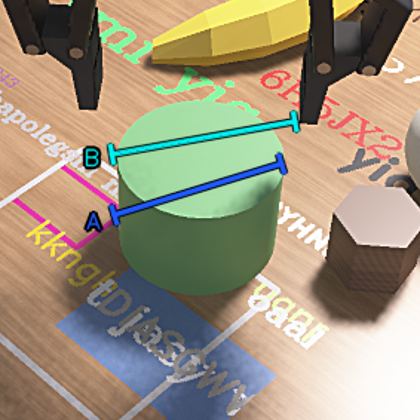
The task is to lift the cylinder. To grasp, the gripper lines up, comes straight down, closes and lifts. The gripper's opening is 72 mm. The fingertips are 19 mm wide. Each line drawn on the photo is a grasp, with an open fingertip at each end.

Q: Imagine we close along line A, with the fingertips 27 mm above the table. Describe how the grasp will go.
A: It's held firmly, and lifts cleanly.
